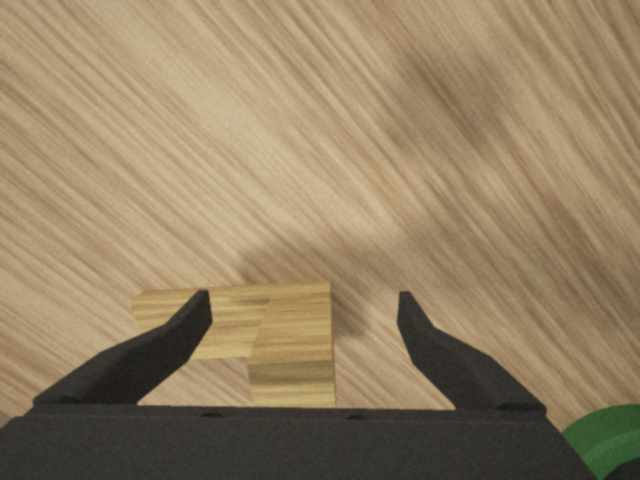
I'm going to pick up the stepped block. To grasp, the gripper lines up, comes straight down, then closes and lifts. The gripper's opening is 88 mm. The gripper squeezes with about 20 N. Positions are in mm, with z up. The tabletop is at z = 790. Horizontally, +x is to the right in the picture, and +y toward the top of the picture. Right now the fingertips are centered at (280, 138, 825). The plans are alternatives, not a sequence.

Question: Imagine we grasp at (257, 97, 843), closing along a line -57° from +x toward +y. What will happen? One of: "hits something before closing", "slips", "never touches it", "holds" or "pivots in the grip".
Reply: slips

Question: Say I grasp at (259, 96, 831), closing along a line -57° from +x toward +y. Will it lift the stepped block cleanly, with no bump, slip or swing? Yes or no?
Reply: No

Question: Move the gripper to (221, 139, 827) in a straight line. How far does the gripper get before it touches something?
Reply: About 32 mm

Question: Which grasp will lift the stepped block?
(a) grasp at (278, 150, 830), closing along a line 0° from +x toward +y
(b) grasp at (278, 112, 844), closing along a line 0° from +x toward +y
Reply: (b)

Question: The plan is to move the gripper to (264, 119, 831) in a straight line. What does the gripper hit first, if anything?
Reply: Nothing

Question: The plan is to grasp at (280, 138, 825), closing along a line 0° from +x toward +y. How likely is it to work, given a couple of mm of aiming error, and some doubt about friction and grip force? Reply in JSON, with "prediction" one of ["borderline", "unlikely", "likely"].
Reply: {"prediction": "likely"}

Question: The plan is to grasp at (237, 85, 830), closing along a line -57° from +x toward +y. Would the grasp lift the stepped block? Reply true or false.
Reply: false

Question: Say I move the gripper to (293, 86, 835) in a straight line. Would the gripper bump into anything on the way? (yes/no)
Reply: no

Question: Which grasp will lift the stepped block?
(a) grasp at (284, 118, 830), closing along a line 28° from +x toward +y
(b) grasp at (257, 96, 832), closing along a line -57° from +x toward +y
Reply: (a)

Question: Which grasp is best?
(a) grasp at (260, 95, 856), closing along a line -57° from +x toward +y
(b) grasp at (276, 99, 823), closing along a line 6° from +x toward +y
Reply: (b)

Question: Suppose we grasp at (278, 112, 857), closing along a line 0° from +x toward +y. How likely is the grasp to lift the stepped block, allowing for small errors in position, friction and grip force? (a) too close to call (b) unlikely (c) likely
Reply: a

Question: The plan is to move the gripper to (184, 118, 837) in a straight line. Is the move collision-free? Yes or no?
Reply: No
